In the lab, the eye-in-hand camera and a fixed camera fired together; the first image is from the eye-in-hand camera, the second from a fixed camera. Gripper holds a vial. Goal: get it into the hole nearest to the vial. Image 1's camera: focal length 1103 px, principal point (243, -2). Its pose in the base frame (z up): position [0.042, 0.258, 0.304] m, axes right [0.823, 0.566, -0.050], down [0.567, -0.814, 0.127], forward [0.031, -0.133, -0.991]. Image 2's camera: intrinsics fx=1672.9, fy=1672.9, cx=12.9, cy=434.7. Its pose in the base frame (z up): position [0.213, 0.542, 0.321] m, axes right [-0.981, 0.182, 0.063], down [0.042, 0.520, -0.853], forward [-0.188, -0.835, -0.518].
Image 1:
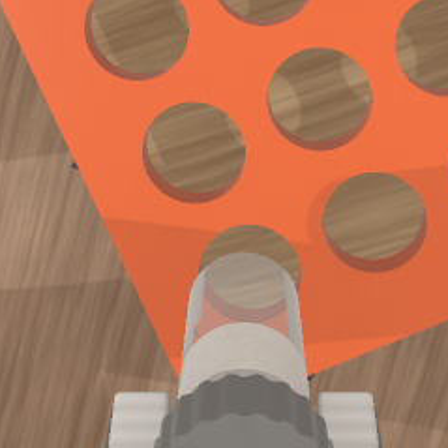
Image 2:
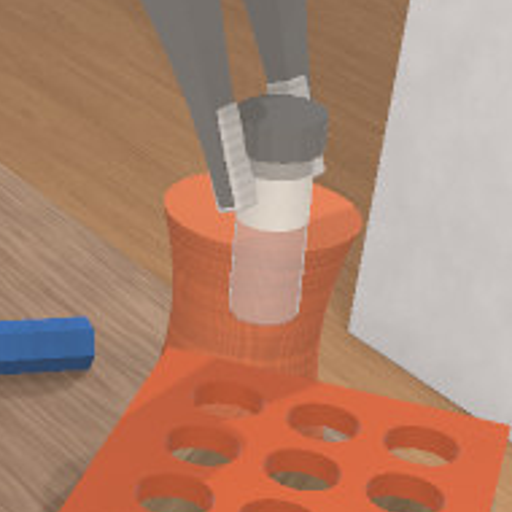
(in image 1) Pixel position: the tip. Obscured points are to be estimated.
(243, 301)
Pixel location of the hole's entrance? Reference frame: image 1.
(249, 274)
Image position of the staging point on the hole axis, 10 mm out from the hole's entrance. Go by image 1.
(247, 295)
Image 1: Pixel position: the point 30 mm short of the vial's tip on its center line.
(243, 401)
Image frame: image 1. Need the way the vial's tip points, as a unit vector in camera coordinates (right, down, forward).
[0.00, -0.16, 0.99]
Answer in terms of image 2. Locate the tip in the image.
(263, 310)
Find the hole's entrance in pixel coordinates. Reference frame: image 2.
(228, 399)
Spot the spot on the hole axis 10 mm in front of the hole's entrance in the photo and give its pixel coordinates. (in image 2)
(233, 365)
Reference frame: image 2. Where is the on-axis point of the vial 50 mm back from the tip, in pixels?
(281, 116)
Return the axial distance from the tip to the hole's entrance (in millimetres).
28 mm
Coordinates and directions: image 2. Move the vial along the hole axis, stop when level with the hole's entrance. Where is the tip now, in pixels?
(247, 409)
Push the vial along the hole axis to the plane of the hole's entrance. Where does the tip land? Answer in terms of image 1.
(251, 239)
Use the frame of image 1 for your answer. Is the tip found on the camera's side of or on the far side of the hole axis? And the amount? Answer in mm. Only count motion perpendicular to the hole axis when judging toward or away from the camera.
camera's side, 6 mm
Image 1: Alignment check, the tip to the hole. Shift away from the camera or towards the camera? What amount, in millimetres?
away, 6 mm
